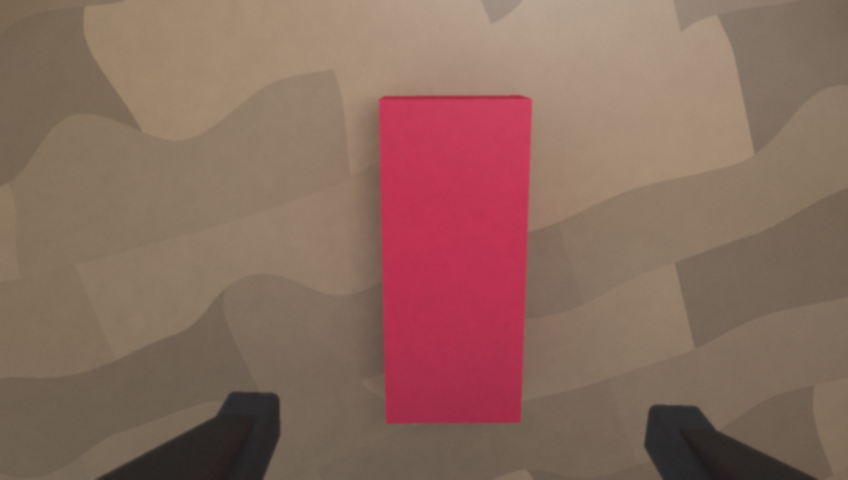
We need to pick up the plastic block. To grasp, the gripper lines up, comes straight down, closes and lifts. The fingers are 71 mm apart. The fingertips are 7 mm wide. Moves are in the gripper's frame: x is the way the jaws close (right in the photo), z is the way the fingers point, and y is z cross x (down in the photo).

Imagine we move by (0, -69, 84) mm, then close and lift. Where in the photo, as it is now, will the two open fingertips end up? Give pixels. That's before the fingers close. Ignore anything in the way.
(335, 53) and (580, 62)

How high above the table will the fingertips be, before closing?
6 mm

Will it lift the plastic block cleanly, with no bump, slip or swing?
No

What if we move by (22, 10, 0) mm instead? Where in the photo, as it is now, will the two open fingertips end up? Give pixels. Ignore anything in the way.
(391, 466) and (749, 477)

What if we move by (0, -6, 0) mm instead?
(279, 385) and (649, 397)
